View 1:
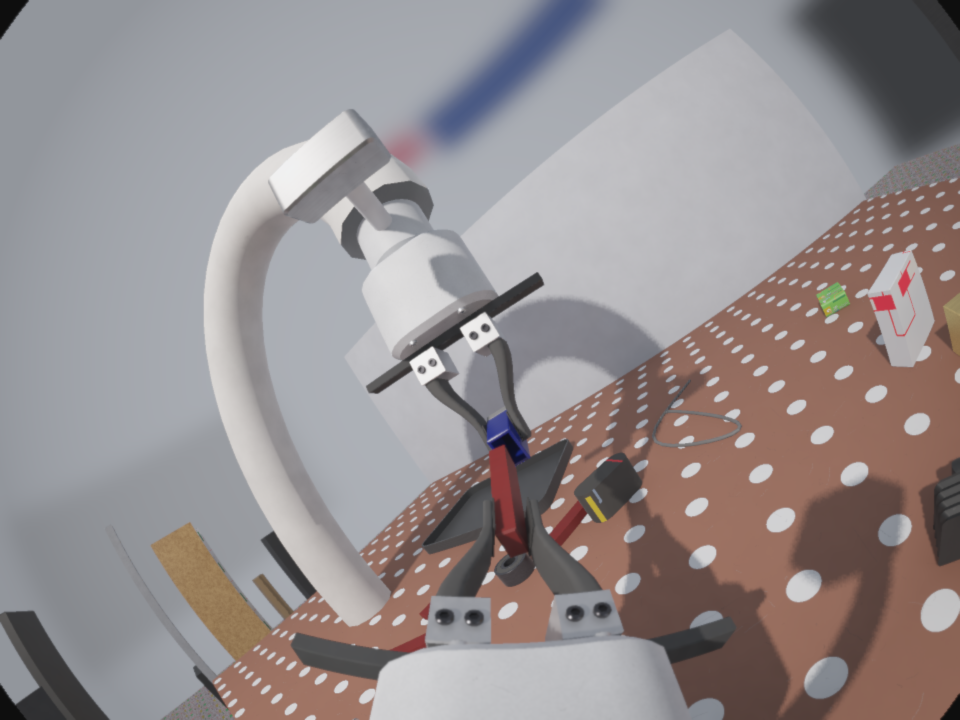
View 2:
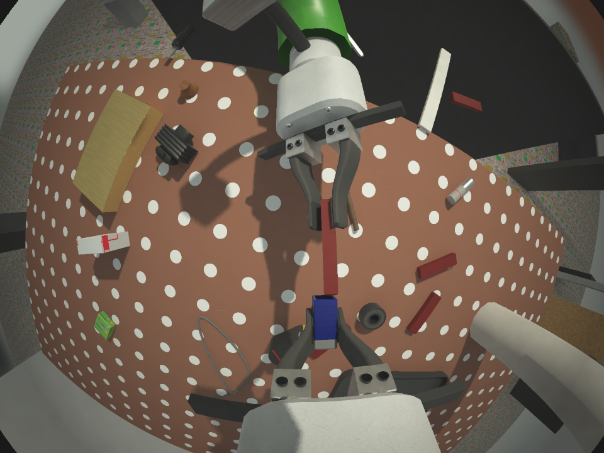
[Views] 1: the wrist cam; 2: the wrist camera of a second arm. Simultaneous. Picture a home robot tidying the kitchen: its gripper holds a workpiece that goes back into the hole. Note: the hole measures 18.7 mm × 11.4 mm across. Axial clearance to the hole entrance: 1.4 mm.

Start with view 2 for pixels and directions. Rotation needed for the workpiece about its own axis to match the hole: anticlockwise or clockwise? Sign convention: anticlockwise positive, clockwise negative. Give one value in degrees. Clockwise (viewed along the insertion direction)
10
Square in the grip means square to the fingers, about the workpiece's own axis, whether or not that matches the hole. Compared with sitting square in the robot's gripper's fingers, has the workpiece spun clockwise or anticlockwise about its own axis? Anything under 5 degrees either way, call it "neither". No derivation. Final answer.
anticlockwise
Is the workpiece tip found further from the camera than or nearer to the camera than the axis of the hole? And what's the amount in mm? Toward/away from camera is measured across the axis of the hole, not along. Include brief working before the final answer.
View 2: tip at (331, 294), hole at (323, 297)
View 1: tip at (502, 458), hole at (508, 450)
Let g be the gap along the axis, d the offset away from view 2's camera, and s the offset to the right in view 2
s ≈ 5.0 mm
In view 2 it looks 1.7 mm out along the axis: 0.99 g + 0.15 d = 1.7
In view 1 it looks 4.0 mm out along the axis: 0.5 g + 0.81 d + 0.32 s = 4.0
Solving: g = 1.4 mm, d = 2.1 mm
So: 2.1 mm further
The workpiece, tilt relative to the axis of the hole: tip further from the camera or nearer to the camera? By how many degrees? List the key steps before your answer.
If it were straight, the workpiece would be seen about 82° from end-on
It's seen about 85° from end-on
Its rear end leans 85 - 82 = 3° further from the camera, so its tip points nearer to the camera
So: 3 degrees nearer
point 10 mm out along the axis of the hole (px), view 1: (509, 459)
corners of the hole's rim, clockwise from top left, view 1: (490, 443), (508, 432), (527, 457), (509, 467)
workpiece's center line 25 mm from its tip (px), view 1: (506, 486)
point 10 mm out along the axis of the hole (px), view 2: (323, 282)
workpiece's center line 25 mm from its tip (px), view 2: (330, 257)
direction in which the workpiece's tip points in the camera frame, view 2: [0.02, 0.98, -0.21]
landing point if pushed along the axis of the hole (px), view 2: (331, 296)
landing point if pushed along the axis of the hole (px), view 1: (502, 457)
